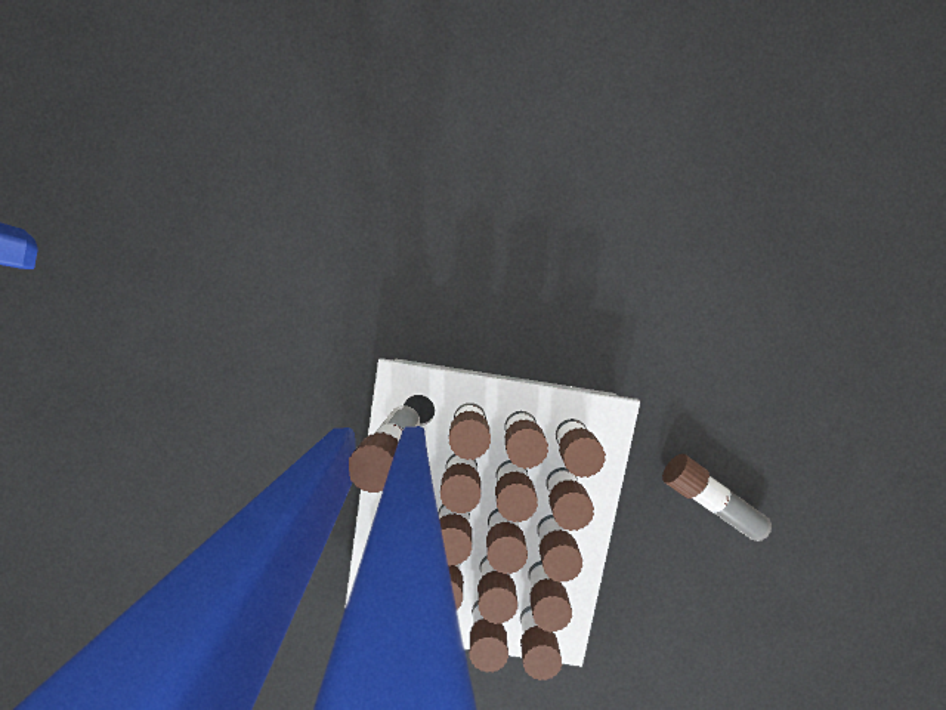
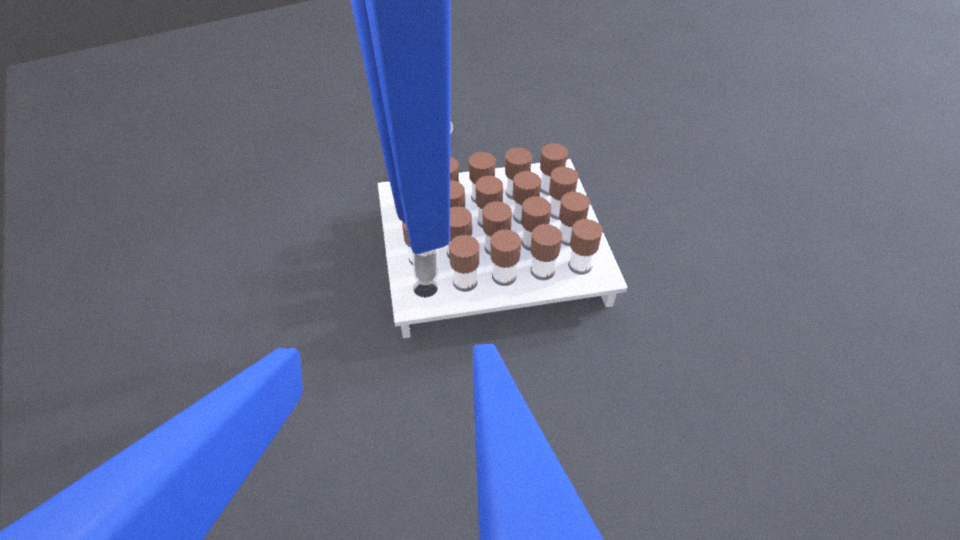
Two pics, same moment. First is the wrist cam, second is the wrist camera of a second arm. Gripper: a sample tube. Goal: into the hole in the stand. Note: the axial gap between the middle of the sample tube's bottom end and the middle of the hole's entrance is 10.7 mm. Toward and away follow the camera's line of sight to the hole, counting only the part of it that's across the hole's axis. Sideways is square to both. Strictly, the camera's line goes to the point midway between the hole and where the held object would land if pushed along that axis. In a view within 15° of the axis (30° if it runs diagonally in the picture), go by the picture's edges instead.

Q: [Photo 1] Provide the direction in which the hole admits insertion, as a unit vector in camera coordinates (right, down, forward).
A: [0.01, -0.18, 0.98]
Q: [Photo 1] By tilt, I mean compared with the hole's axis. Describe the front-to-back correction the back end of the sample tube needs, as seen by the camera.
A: Leaning toward the camera
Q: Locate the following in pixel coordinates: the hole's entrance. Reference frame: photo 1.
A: (418, 410)
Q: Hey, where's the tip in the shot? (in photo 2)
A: (425, 275)
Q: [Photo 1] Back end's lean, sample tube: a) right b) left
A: b
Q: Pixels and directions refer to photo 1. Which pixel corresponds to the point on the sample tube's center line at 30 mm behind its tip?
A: (379, 457)
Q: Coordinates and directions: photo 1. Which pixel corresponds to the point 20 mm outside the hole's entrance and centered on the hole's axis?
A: (412, 429)
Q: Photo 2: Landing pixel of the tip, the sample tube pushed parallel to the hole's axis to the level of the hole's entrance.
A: (427, 293)
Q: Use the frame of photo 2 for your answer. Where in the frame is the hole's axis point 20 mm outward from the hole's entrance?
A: (422, 253)
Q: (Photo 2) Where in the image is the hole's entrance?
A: (425, 287)
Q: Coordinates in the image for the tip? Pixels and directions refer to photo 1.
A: (404, 419)
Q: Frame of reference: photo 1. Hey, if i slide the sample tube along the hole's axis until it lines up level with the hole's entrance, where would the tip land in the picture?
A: (408, 410)
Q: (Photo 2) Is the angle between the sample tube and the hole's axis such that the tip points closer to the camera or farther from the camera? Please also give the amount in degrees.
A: Farther, 4.7°
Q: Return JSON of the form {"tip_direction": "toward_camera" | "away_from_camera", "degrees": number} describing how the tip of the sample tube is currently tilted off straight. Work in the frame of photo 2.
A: {"tip_direction": "away_from_camera", "degrees": 4.7}
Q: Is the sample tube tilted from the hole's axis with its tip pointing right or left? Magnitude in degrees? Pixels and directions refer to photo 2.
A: Left, 2.4°
